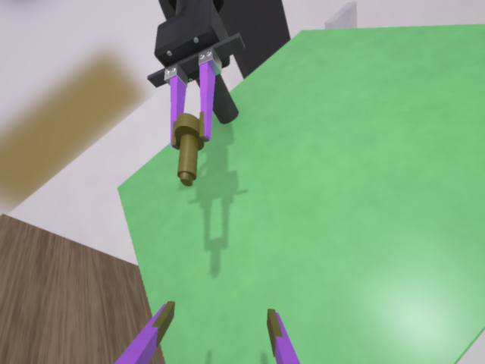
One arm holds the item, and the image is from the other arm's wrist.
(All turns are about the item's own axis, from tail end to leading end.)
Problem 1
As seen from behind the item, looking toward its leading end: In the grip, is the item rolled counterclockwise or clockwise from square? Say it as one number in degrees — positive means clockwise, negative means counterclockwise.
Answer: -14
